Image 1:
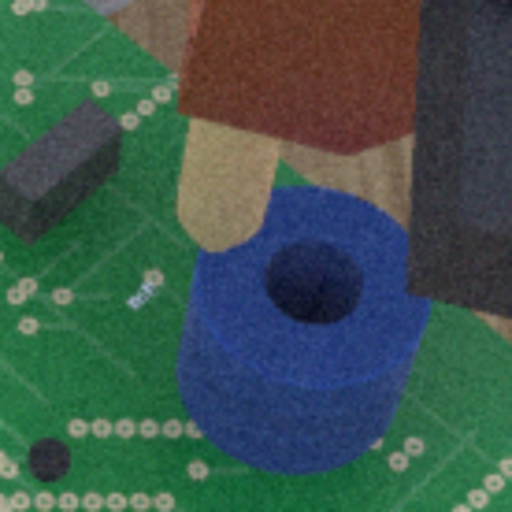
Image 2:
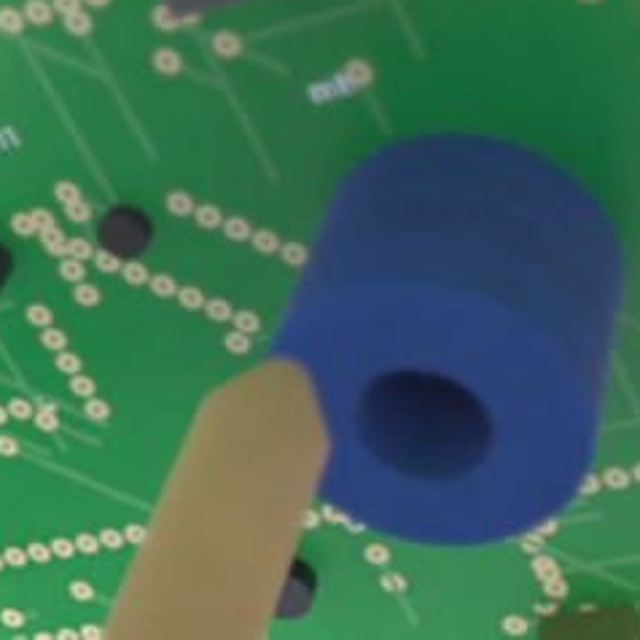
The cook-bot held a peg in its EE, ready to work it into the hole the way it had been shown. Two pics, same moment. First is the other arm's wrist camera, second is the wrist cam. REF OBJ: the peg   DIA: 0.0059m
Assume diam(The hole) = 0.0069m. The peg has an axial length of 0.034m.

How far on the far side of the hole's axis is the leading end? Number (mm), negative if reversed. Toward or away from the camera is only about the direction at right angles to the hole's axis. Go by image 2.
-2.5
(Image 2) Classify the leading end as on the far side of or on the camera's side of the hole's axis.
Camera's side
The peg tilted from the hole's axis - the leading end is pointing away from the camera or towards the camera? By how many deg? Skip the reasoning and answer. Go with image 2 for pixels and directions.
0°
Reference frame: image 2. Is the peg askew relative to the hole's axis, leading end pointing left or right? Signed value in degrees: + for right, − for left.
0
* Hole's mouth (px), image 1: (314, 282)
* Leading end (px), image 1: (214, 237)
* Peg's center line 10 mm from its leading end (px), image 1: (231, 151)
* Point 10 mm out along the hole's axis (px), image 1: (336, 199)
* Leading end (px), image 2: (283, 378)
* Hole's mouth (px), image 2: (423, 425)
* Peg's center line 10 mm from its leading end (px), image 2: (219, 543)
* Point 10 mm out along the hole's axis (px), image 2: (376, 588)
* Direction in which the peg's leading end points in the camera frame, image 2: [0.19, -0.46, 0.87]
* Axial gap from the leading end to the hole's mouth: 2.7 mm
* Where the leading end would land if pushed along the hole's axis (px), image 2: (298, 340)
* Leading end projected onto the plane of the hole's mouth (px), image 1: (210, 259)
